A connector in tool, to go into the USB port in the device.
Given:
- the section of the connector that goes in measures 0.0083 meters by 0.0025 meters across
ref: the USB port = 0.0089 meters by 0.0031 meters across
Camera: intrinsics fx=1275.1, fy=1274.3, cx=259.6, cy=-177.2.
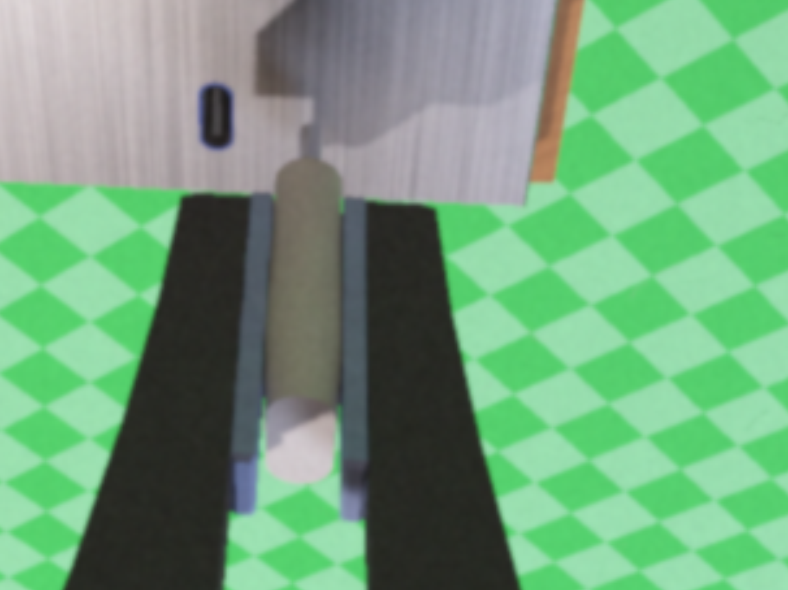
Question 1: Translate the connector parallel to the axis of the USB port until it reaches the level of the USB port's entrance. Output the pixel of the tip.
(310, 127)

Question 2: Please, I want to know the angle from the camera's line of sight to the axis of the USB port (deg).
44°

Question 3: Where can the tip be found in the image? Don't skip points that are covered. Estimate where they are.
(309, 151)

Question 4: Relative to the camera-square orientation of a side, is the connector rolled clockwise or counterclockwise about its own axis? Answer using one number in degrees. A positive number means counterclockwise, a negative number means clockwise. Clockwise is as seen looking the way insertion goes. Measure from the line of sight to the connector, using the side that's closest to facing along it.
0

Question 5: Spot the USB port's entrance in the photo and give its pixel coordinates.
(216, 116)

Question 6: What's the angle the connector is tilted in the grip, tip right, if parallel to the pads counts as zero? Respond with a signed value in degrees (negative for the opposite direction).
0

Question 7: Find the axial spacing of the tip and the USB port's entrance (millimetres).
3.5 mm

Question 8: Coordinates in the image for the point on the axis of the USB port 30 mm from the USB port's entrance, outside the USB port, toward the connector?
(185, 367)

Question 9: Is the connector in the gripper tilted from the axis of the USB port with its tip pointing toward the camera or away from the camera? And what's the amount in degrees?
0°

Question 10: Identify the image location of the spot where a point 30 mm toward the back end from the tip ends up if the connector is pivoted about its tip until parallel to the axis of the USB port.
(300, 418)

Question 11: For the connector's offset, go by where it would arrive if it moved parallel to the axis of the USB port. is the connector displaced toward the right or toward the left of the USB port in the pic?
toward the right

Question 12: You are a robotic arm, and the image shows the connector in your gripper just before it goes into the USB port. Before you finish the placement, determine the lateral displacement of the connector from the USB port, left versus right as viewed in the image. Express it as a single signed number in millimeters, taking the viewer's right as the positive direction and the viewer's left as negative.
+9.9 mm

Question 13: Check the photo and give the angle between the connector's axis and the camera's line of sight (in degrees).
45°

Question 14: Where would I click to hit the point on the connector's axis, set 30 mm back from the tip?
(300, 418)

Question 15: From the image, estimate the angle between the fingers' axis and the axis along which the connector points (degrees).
1°

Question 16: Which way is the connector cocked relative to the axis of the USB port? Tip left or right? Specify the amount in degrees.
0°

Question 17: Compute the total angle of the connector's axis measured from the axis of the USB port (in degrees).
0°
